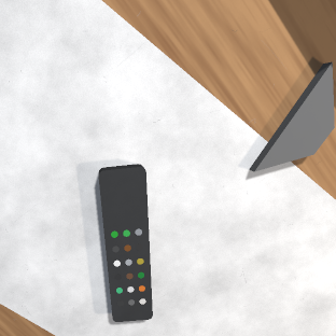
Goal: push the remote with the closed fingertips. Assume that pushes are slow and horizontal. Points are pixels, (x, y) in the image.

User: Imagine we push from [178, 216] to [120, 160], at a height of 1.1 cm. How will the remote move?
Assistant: It slides, and turns counterclockwise by about 10° (seen from above).
